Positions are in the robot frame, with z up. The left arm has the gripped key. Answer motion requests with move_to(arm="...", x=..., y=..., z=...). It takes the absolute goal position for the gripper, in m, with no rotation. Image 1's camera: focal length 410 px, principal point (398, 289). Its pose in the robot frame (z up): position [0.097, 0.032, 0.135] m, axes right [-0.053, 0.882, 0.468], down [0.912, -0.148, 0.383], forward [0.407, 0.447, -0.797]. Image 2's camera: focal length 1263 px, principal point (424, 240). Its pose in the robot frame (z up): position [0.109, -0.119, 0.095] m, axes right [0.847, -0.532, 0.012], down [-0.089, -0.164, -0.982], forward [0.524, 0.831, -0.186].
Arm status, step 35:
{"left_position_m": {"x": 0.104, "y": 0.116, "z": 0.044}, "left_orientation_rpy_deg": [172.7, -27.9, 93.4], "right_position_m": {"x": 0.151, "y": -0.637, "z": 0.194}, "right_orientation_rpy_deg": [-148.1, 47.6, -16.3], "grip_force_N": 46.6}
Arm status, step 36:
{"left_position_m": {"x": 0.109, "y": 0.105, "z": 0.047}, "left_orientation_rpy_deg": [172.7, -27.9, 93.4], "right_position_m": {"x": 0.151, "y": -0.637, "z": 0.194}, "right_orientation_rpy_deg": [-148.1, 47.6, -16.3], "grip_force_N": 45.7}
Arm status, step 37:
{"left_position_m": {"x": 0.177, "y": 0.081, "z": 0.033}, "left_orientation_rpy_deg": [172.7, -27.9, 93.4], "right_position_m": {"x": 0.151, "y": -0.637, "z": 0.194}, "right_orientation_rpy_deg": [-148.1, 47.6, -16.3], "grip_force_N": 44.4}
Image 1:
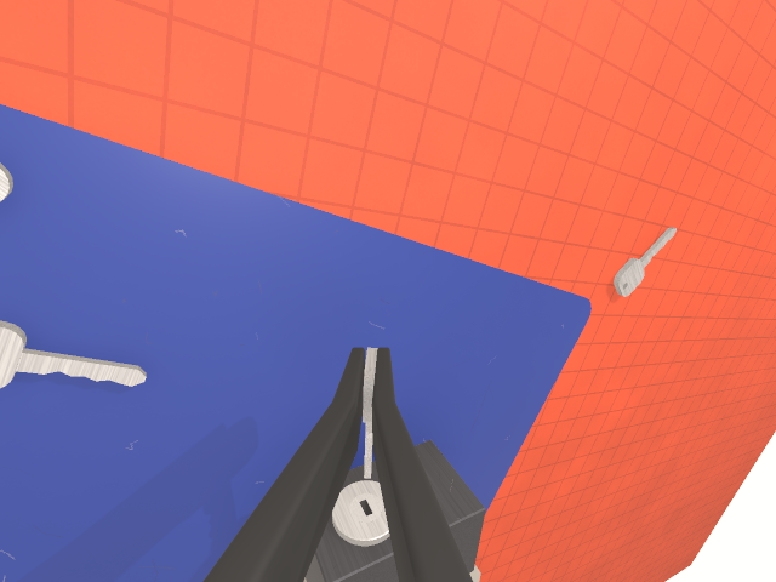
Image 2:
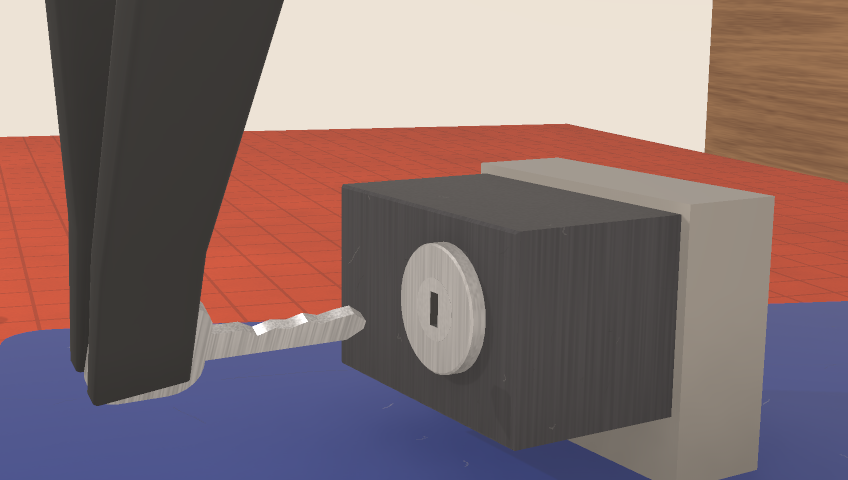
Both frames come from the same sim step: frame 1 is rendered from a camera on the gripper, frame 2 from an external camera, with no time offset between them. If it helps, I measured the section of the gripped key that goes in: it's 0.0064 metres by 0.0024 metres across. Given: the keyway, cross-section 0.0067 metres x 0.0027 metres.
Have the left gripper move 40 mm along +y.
move_to(arm="left", x=0.177, y=0.121, z=0.033)
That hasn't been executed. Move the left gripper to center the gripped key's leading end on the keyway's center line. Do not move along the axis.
move_to(arm="left", x=0.177, y=0.081, z=0.033)
